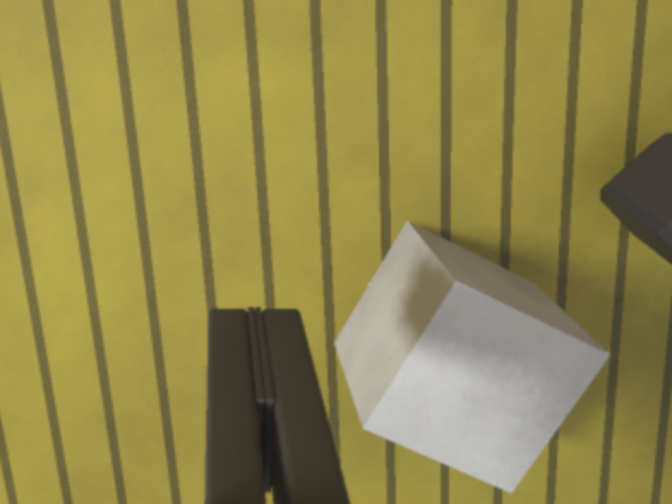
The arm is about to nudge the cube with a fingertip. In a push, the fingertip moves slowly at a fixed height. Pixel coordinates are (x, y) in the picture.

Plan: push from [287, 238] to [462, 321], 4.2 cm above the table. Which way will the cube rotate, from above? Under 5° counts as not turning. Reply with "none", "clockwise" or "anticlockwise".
clockwise
